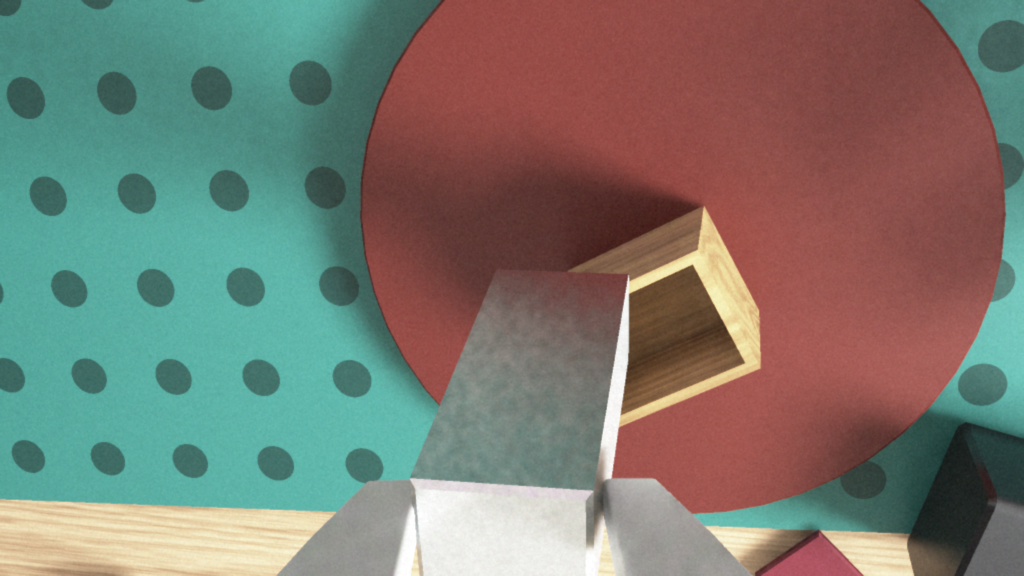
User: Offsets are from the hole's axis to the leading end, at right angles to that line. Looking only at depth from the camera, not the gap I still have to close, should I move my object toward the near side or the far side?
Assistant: Toward the far side.
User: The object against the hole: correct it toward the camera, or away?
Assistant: away
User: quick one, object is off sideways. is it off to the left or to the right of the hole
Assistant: to the left
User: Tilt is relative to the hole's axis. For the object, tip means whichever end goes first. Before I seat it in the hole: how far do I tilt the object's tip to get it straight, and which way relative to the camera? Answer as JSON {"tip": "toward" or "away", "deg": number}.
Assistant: {"tip": "away", "deg": 6}
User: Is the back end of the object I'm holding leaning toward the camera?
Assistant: No.
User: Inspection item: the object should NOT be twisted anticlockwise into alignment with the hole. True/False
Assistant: False
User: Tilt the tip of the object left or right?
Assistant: Right
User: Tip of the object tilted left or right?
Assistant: Left
